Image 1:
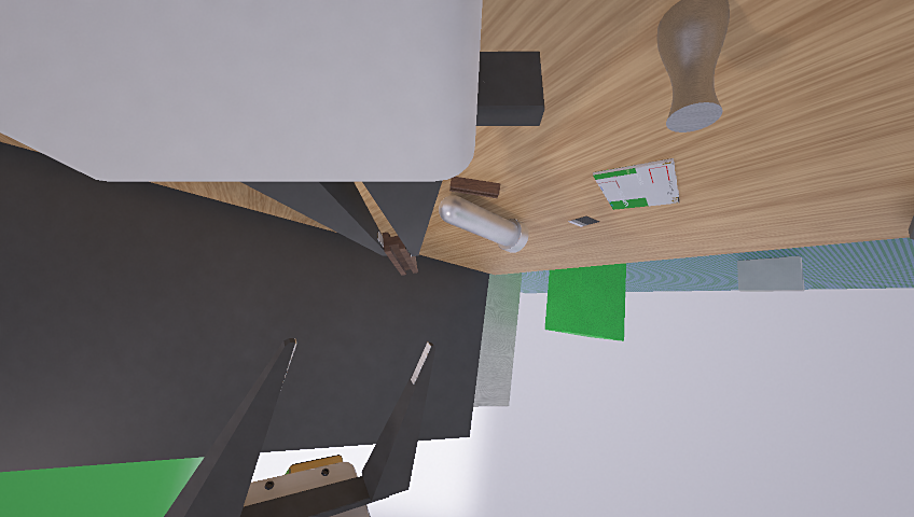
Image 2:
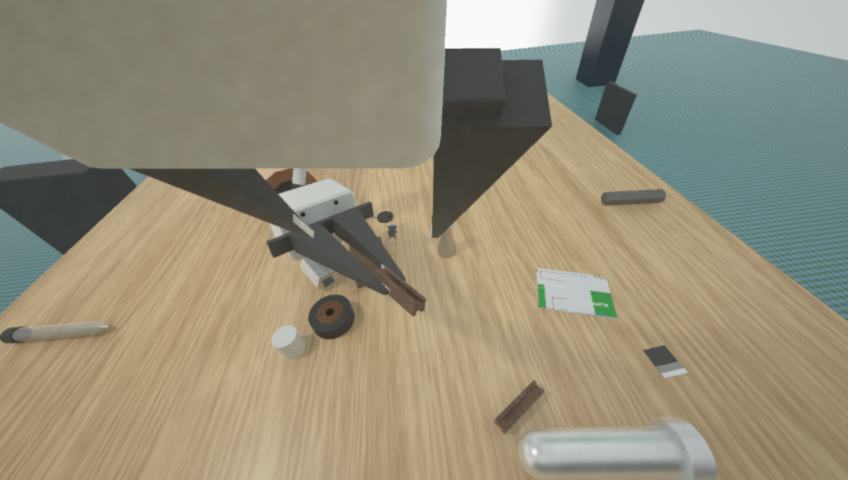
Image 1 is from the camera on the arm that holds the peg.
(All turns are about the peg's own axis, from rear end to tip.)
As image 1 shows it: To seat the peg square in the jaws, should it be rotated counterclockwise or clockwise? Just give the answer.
Clockwise

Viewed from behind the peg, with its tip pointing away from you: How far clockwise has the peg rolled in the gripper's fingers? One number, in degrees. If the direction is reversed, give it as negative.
-11
